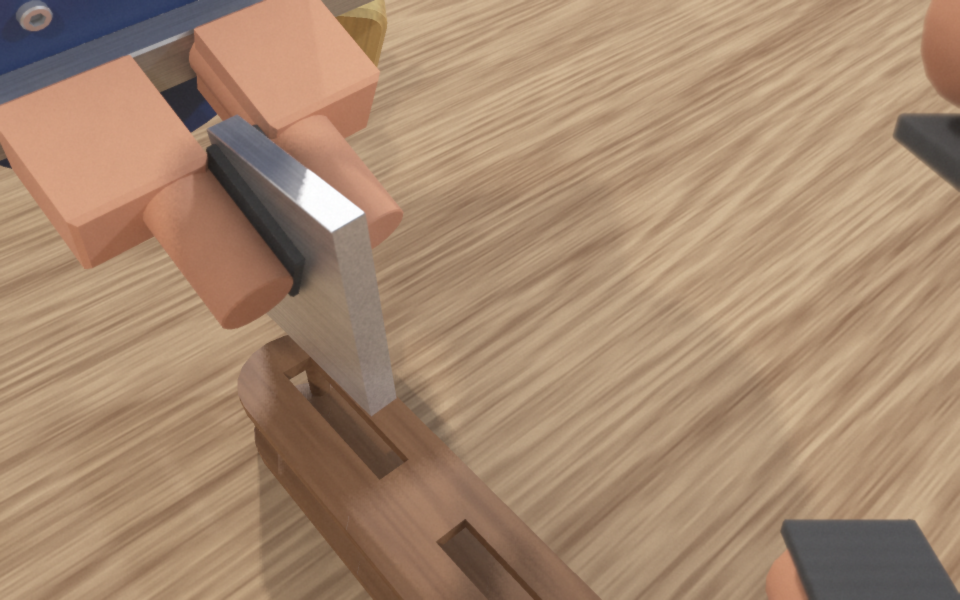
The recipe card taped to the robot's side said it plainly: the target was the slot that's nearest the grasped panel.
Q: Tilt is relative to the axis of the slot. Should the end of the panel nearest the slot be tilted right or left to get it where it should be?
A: left
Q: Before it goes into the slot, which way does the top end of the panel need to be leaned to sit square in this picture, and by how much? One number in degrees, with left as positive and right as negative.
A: -2°
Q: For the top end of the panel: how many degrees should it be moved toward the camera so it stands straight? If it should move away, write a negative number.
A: -2°
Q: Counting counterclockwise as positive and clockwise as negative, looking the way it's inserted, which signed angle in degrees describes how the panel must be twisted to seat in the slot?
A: -2°
